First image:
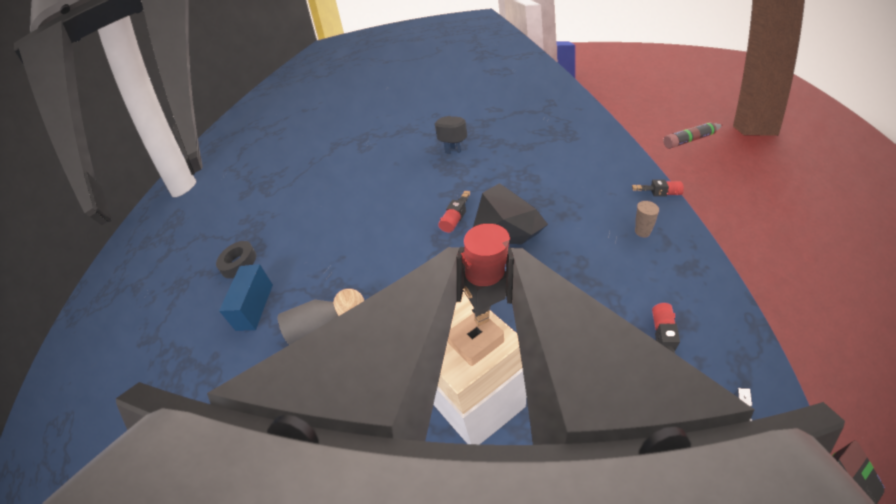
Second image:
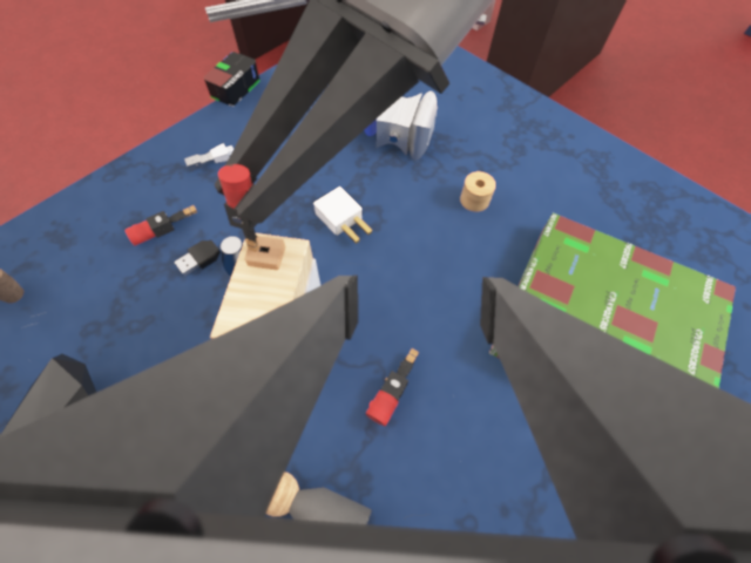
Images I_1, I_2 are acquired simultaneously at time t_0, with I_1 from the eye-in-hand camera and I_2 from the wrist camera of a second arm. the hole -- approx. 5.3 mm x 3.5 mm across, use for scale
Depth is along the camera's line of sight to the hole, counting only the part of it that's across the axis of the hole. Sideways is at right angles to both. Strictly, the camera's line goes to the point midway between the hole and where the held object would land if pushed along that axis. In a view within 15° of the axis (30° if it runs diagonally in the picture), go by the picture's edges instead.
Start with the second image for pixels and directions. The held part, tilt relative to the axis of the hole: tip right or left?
Left
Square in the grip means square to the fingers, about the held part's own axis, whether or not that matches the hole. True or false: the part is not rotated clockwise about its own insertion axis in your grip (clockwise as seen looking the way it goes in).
True
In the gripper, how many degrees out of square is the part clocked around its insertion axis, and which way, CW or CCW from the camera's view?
30° CCW
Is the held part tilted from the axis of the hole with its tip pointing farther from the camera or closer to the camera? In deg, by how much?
Closer, 8 degrees
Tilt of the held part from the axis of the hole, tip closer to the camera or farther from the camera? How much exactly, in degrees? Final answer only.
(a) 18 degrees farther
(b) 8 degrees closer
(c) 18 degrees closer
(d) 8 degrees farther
b
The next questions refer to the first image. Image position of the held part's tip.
[481, 321]
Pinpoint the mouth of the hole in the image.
[474, 332]
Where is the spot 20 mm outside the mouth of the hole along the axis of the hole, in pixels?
[469, 302]
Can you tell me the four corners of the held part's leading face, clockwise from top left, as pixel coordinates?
[474, 320], [484, 315], [488, 321], [478, 326]
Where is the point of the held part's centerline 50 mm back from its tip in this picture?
[486, 241]
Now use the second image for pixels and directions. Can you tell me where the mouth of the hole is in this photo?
[264, 249]
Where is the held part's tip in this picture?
[253, 249]
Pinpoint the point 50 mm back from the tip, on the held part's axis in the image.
[234, 175]
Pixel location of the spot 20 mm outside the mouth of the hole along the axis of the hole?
[256, 228]
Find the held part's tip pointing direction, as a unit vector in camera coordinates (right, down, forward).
[-0.04, 0.62, 0.79]
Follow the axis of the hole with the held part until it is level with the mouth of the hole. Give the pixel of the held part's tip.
[254, 250]
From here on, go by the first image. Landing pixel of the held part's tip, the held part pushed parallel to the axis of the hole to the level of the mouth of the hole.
[481, 323]
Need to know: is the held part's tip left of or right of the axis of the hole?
Right
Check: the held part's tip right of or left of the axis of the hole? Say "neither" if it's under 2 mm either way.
Right
